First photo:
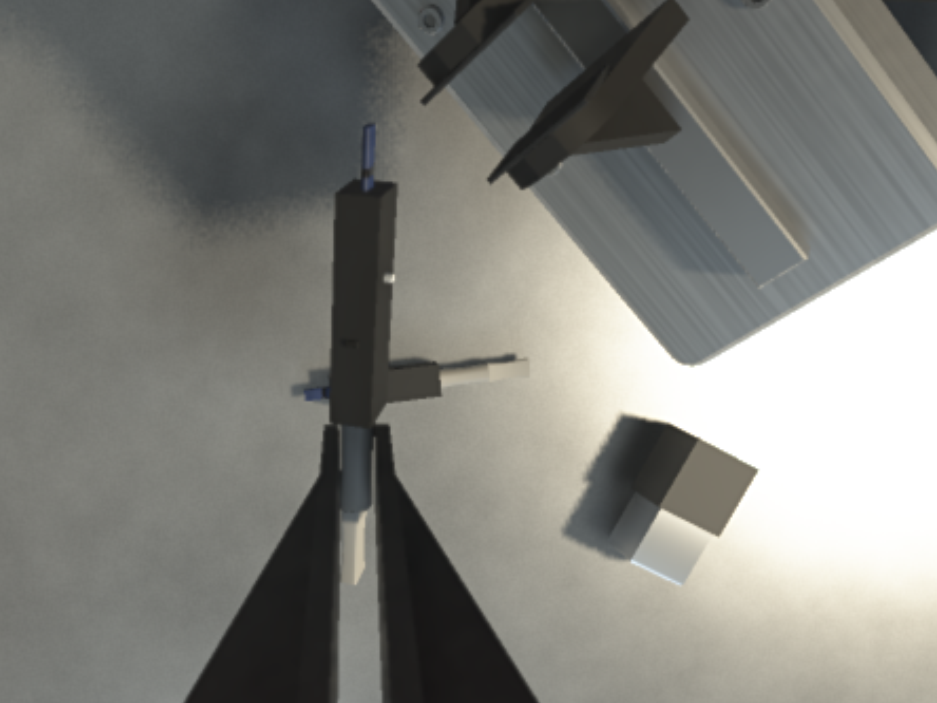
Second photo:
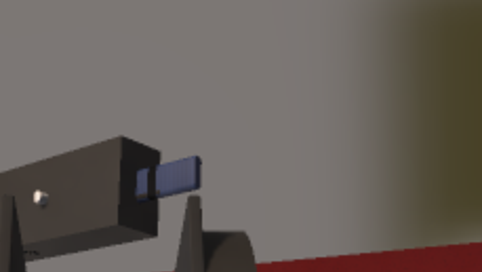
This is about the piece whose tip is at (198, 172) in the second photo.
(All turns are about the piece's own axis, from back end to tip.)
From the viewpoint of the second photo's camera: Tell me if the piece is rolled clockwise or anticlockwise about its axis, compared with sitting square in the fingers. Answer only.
clockwise
